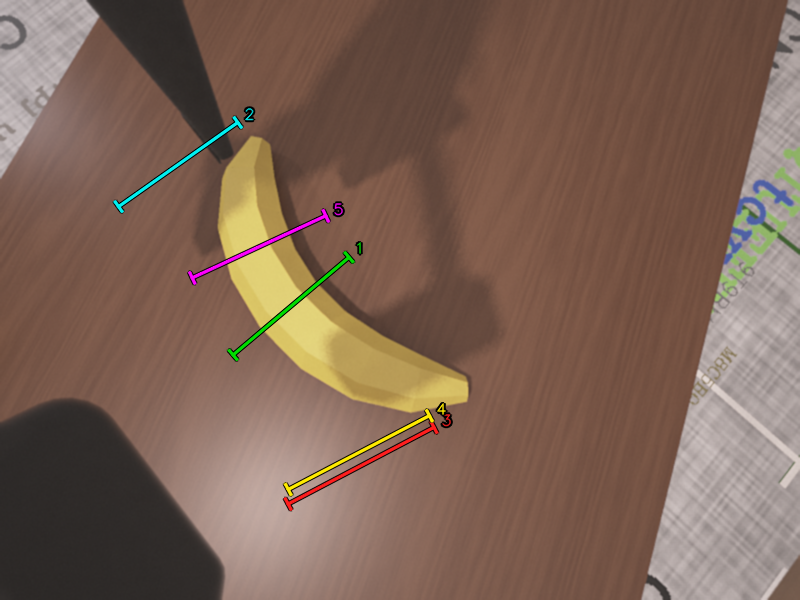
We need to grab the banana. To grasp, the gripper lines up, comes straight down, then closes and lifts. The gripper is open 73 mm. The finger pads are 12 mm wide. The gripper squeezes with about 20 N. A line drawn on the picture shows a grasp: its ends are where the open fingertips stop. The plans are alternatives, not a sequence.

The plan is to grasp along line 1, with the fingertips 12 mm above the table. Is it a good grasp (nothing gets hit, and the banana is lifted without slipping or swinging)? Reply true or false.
true

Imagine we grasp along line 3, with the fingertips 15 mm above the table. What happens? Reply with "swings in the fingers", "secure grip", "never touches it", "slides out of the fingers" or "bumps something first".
never touches it

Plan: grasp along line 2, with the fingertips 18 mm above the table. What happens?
The fingers miss it, and close on air.

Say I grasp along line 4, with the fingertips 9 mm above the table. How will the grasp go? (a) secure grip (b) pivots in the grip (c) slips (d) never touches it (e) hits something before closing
e
